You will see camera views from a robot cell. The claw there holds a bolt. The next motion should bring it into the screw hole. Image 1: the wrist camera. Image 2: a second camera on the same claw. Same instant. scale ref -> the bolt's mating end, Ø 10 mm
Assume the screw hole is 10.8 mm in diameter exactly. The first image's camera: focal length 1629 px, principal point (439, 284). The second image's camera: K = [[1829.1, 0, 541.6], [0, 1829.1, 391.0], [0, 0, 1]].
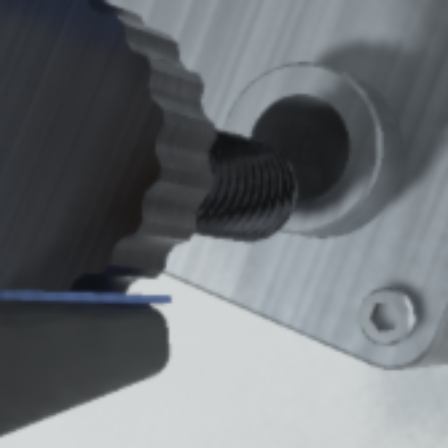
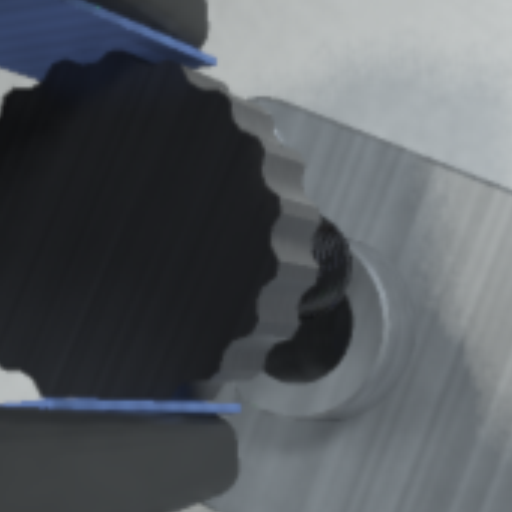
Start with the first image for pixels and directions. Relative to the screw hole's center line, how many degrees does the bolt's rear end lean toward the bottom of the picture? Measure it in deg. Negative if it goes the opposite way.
0

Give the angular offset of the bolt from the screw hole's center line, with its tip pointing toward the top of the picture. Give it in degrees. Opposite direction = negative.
0

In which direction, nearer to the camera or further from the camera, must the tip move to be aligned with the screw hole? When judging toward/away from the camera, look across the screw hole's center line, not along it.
Nearer

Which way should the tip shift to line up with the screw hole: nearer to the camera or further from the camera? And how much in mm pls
Nearer, 1 mm

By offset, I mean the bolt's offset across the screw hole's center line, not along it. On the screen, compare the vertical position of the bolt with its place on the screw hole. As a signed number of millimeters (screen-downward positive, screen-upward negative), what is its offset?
+5 mm

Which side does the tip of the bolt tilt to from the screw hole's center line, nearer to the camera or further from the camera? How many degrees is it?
Nearer, 5°
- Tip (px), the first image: (253, 192)
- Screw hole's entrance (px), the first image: (298, 147)
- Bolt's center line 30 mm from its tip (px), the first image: (81, 155)
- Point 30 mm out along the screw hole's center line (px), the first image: (167, 111)
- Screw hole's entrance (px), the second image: (297, 324)
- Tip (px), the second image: (299, 266)
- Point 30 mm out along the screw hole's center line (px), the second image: (133, 303)
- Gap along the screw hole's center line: 5 mm
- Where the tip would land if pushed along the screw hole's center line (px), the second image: (324, 271)
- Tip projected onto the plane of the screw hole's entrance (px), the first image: (274, 196)
